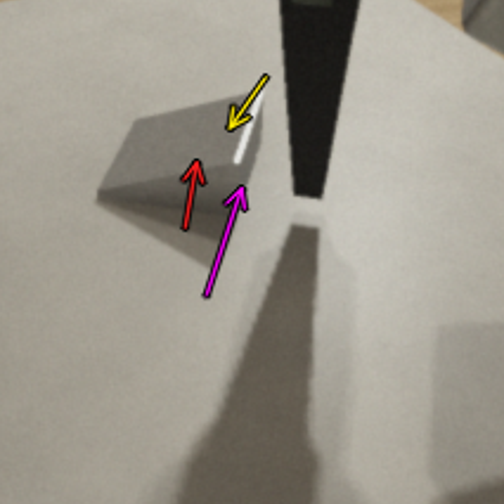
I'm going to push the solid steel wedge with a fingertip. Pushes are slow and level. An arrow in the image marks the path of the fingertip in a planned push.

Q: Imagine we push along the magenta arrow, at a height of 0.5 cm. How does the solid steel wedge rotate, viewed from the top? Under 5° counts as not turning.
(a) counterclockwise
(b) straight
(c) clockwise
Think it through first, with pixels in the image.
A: The push goes from [206, 295] to [241, 188].
In the image, it goes mostly up.
The center of mass is at [200, 153]. Projected to the push's height, it's at [200, 159].
The push's line passes right of the center of mass.
Pushing up, right of the center of mass, turns it counterclockwise.
Answer: a
